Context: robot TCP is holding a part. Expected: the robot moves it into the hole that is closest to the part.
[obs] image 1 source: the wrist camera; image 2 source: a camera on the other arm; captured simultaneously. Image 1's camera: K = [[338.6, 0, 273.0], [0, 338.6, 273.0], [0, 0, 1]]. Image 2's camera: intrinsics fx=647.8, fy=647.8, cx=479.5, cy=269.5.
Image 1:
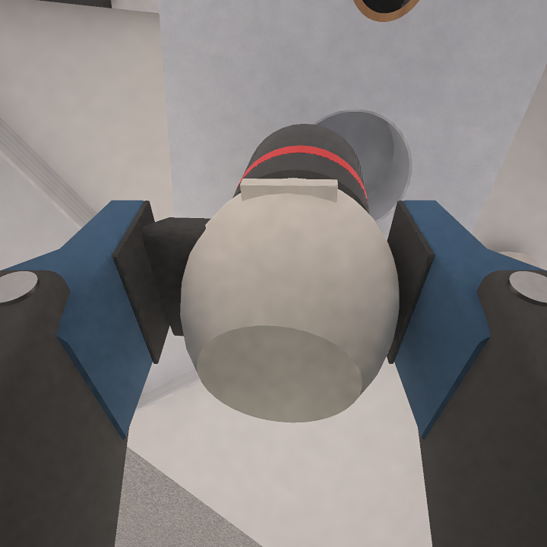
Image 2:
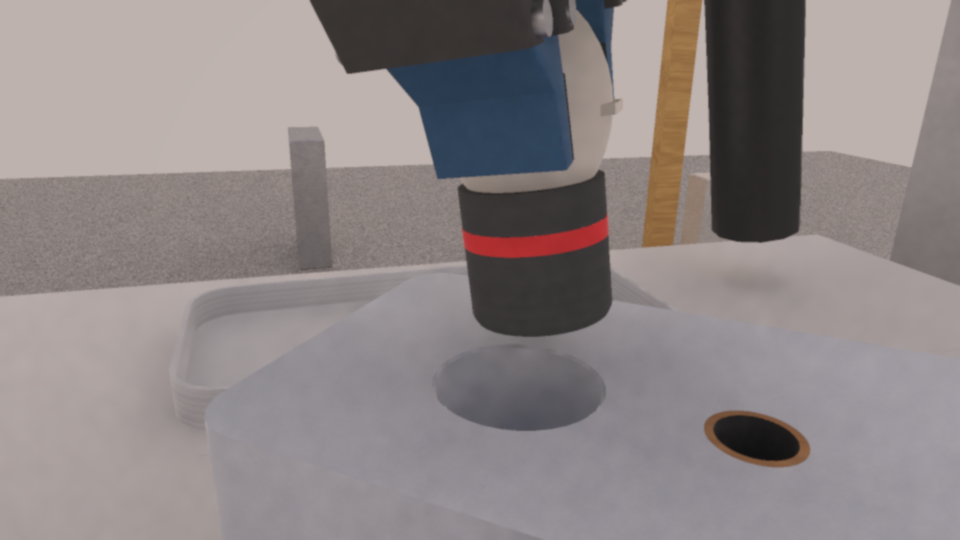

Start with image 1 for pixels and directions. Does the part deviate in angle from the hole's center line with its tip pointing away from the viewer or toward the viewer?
Toward
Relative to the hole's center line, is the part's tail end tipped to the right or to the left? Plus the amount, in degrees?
Left, 1°
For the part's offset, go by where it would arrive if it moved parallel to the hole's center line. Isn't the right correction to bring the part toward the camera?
No
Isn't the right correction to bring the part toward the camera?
No
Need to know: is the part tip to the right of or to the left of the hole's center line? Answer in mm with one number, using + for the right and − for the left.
-12.0
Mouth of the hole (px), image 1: (348, 176)
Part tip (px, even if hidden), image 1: (303, 181)
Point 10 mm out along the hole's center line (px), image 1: (350, 186)
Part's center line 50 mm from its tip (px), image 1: (284, 325)
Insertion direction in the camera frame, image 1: [0.12, -0.52, 0.84]
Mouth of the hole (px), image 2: (518, 382)
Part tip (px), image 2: (542, 310)
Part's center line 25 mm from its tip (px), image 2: (531, 193)
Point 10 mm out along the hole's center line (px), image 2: (520, 336)
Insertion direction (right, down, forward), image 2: [-0.02, 0.94, 0.33]
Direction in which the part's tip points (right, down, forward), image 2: [0.11, 0.95, 0.28]
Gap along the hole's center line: 10.9 mm
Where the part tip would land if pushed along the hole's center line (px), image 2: (539, 357)
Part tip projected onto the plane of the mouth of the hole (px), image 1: (305, 170)
